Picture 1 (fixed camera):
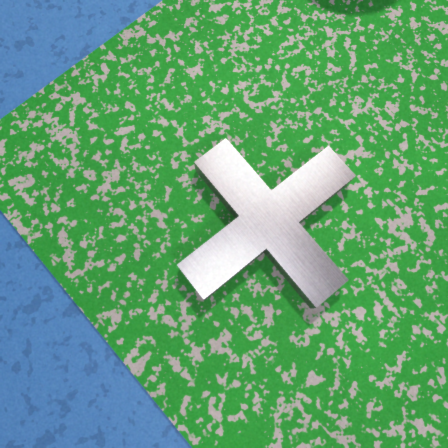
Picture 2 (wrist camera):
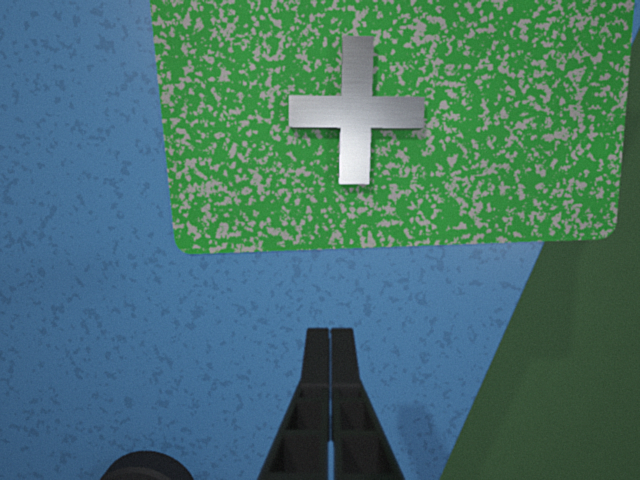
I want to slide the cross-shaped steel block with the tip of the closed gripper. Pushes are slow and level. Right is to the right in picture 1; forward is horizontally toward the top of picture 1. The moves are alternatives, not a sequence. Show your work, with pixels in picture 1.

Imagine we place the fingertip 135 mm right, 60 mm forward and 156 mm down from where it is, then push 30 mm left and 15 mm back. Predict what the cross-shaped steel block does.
Center of mass: [267, 222]
Path: [334, 219] to [280, 247]
Looking along the push, its line passes 15 mm left of the center of mass.
Pushing on the left turns it clockwise.
Answer: It slides, and turns clockwise by about 15° (seen from above).

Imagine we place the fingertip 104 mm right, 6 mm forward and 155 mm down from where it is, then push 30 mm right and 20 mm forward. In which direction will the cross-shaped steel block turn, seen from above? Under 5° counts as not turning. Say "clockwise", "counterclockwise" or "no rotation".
Center of mass: [267, 222]
Path: [279, 321] to [335, 280]
Looking along the push, its line passes 45 mm right of the center of mass.
Pushing on the right turns it counterclockwise.
Answer: counterclockwise

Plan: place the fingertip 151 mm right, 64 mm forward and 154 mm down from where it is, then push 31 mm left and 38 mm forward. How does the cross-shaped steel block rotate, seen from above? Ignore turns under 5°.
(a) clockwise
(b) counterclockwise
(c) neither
Center of mass: [267, 222]
Path: [364, 210] to [304, 144]
Looking along the push, its line passes 45 mm right of the center of mass.
Pushing on the right turns it counterclockwise.
Answer: b

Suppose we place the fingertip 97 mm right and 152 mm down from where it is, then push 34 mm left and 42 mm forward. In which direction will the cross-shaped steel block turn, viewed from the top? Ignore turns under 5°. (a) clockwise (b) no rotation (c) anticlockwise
Center of mass: [267, 222]
Path: [266, 335] to [199, 251]
Looking along the push, its line passes 38 mm left of the center of mass.
Pushing on the left turns it clockwise.
Answer: a
